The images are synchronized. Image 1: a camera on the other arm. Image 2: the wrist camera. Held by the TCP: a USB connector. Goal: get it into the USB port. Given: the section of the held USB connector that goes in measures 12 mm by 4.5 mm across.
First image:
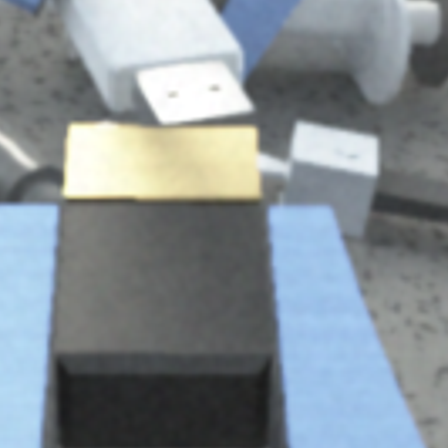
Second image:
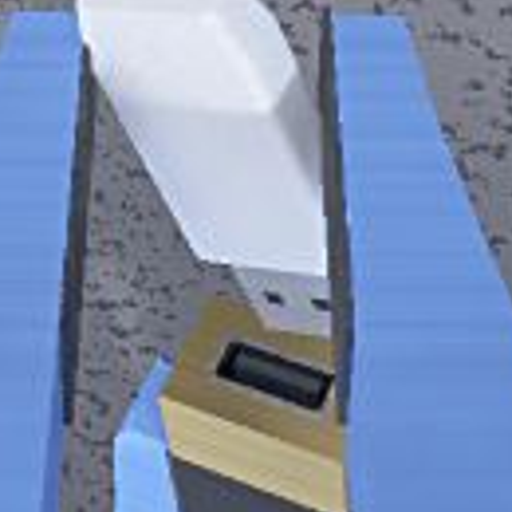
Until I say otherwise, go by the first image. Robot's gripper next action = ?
Swing the USB connector's rear end 17° to the right, pivoting on its tip. Move the USB connector 5.5 mm to the left and 2.2 mm toward the viewer. Then guide it straight in.
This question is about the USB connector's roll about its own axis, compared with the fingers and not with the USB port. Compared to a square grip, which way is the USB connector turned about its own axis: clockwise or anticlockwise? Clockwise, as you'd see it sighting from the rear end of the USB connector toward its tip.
clockwise
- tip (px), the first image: [207, 131]
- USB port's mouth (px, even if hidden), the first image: [162, 174]
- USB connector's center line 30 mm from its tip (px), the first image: [135, 12]
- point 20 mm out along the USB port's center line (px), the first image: [161, 79]
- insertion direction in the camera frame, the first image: [0.01, 0.59, -0.81]
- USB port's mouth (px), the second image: [274, 375]
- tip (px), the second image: [324, 318]
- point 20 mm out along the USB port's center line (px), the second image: [260, 271]
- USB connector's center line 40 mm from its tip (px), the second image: [181, 41]
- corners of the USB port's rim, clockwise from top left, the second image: [231, 338], [336, 376], [319, 413], [212, 374]
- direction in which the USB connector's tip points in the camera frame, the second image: [0.33, 0.72, 0.61]
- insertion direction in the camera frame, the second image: [0.06, 0.66, 0.75]
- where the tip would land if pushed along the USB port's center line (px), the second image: [330, 377]
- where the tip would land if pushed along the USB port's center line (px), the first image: [210, 188]
